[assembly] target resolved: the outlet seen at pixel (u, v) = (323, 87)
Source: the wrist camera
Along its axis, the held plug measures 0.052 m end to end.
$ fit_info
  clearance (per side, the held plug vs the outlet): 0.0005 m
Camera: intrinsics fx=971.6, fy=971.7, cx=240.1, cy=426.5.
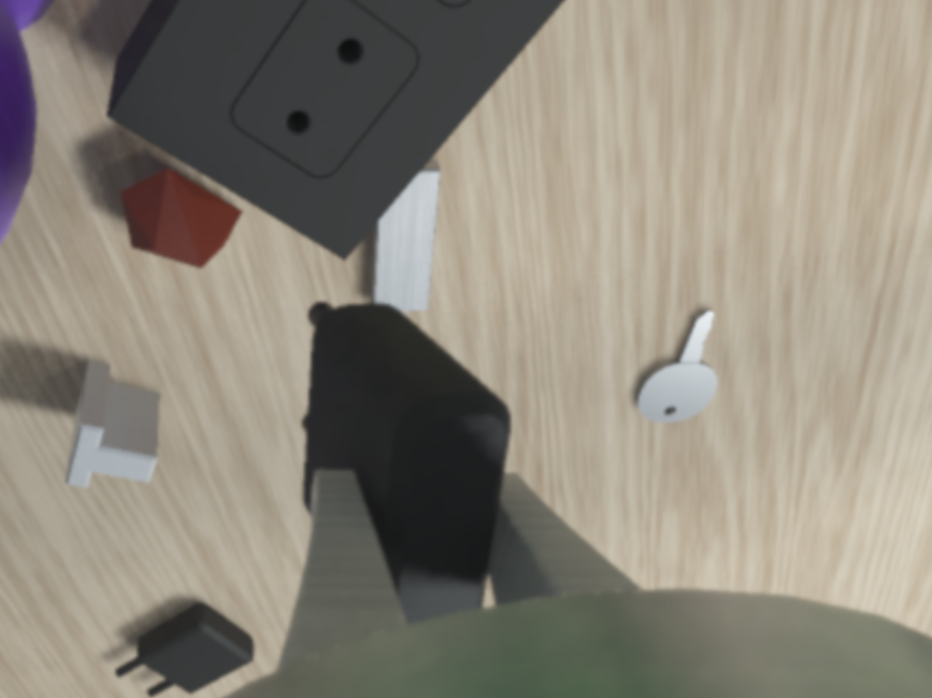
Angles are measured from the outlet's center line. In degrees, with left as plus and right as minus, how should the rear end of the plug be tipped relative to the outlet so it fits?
+14.0°
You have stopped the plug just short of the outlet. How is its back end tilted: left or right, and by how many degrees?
Right, 14.0°
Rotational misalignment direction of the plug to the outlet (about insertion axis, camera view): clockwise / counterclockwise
counterclockwise
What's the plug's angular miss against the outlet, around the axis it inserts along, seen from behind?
30.9 degrees counterclockwise
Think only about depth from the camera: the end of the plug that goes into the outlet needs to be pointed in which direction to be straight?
Toward the camera
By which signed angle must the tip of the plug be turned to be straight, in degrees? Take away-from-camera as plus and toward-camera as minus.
-11.3°
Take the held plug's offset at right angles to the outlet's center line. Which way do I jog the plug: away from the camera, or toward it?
toward
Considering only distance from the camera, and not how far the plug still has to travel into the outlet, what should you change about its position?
Move it closer to the camera
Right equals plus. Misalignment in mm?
-11.8 mm
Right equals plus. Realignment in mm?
11.8 mm
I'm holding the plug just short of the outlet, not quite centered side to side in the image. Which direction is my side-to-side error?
Leftward.
